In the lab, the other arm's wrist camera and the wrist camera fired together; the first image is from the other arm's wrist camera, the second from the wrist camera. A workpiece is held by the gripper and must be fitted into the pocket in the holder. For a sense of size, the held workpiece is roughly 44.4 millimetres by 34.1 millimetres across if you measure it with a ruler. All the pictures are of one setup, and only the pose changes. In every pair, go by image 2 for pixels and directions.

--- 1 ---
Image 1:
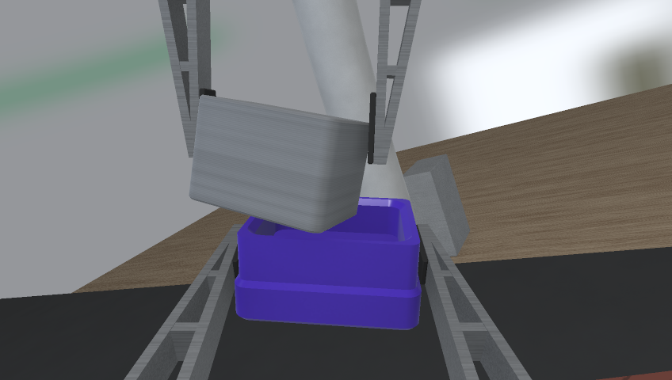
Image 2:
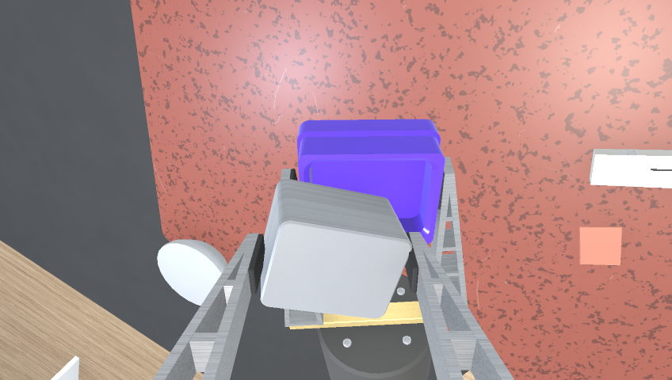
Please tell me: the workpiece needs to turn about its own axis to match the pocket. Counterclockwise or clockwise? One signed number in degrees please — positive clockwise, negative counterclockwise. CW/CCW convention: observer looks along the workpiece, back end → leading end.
-17
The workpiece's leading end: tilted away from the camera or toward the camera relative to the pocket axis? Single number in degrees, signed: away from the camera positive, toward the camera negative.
7
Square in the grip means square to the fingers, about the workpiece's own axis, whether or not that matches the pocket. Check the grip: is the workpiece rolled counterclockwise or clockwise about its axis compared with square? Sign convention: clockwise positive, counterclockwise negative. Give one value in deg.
16
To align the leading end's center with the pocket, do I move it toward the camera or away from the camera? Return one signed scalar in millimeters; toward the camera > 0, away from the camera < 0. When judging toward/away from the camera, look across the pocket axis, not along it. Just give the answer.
6.8
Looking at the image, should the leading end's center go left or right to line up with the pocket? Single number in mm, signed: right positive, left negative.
17.6
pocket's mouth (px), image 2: (369, 202)

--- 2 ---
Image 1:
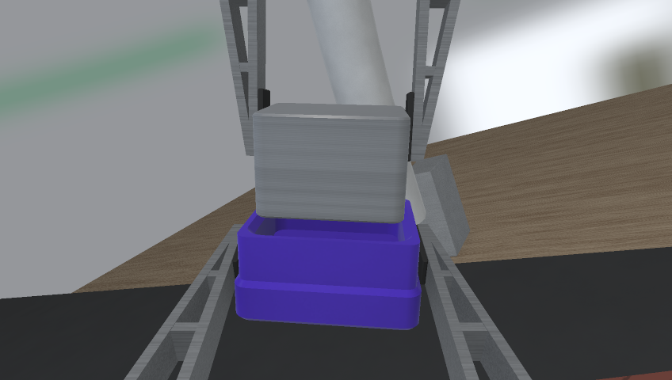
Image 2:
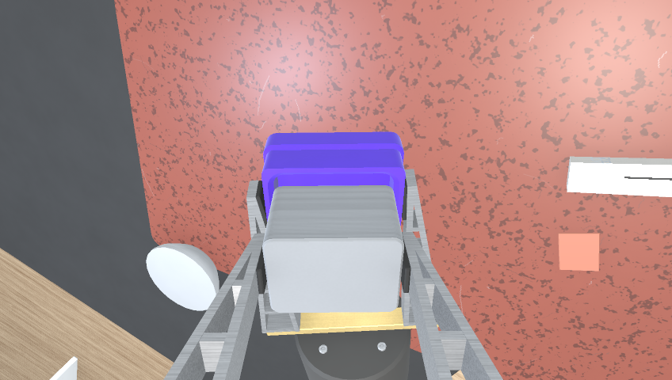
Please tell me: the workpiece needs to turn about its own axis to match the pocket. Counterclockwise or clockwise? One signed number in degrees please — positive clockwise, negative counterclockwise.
0
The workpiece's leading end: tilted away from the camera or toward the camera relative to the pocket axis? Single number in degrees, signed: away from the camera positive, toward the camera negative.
0
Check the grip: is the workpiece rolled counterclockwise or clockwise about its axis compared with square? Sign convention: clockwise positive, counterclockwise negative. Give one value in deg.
0
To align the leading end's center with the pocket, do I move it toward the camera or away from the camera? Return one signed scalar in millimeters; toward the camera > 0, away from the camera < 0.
0.0
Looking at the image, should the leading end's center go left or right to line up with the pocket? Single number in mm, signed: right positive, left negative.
0.0
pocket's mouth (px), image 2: (334, 214)

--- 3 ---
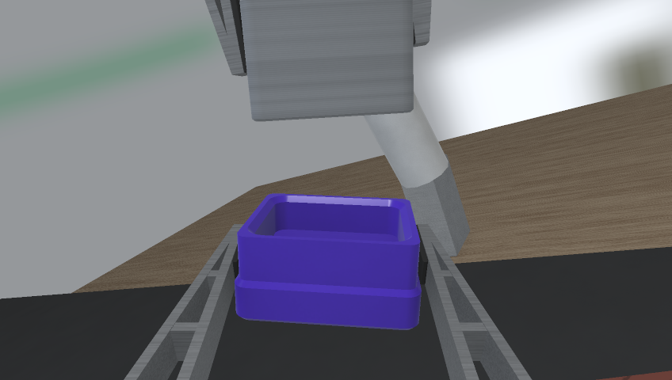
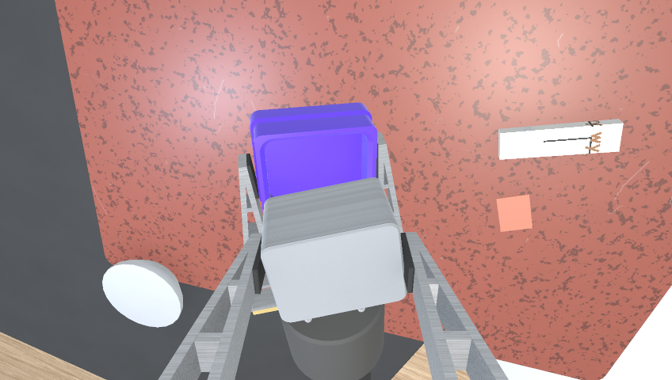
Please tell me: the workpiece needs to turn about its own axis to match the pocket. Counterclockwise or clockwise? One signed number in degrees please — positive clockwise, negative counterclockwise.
9
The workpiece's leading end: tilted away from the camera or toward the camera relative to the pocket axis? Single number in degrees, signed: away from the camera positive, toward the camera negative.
2
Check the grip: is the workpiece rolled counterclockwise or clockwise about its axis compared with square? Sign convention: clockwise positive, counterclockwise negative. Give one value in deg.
-9
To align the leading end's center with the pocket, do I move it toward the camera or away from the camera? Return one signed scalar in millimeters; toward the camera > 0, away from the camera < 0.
2.3
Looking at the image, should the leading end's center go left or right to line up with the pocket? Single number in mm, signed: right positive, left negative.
1.5
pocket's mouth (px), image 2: (318, 174)

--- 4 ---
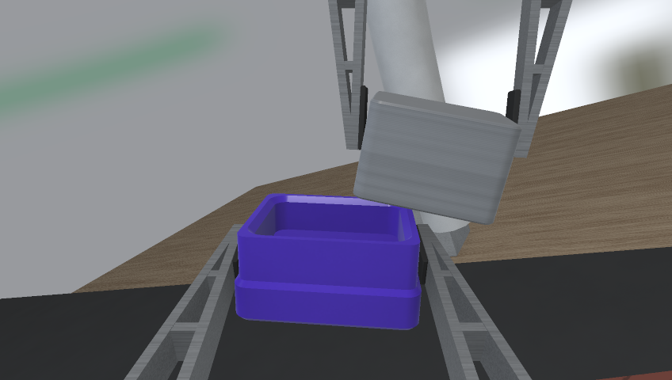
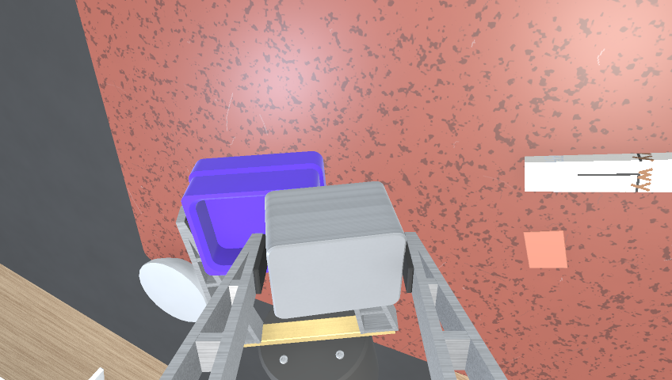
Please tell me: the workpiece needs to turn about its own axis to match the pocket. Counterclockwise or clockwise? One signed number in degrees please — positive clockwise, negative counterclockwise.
-4
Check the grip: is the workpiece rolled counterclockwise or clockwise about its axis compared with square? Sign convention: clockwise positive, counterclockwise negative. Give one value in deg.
0
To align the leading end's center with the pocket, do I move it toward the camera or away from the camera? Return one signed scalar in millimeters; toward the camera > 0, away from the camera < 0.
-15.9
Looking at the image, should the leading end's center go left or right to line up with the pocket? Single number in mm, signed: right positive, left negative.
-26.2
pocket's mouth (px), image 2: (257, 234)

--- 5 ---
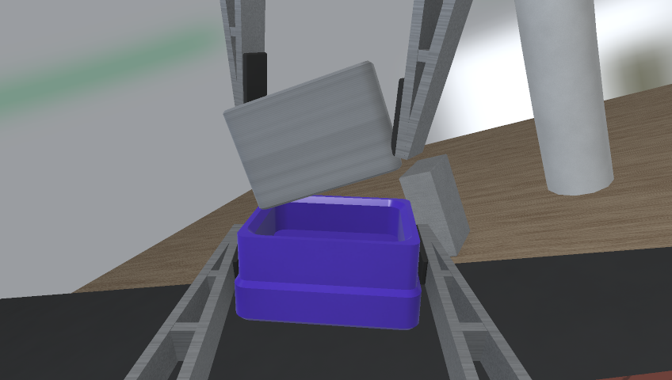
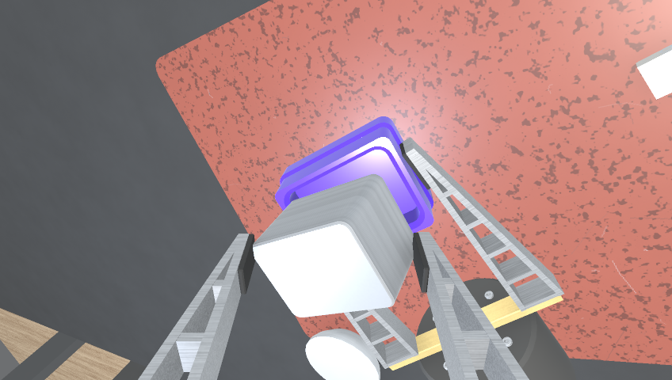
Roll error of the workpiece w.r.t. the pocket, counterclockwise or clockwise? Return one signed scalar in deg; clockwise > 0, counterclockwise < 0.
1
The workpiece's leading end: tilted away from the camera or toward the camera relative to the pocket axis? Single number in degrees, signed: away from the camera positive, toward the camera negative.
-11
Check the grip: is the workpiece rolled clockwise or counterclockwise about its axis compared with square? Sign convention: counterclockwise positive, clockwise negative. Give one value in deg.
31
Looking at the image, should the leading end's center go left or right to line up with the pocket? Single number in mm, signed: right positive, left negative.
-0.3
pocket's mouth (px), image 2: (353, 208)
